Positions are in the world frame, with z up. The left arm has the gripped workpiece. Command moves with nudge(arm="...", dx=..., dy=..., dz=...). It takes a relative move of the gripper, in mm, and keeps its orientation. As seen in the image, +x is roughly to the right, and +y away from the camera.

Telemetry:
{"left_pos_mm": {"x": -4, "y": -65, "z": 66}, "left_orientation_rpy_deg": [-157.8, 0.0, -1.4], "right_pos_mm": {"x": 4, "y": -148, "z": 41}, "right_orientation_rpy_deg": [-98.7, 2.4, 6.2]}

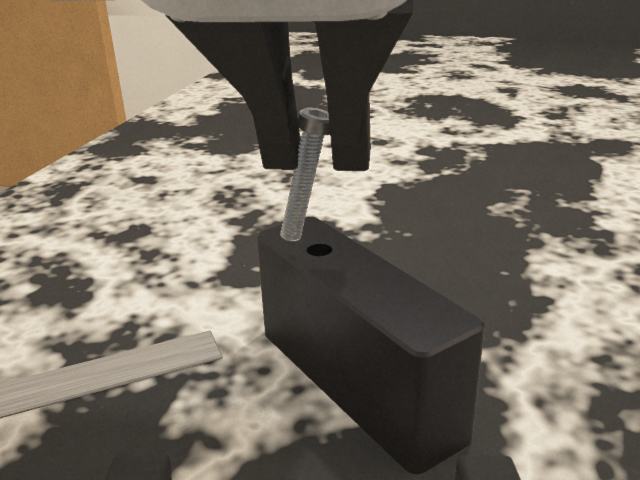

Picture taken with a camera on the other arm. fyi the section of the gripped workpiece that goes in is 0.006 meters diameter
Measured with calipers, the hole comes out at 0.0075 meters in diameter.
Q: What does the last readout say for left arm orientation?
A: [-157.8, 0.0, -1.4]
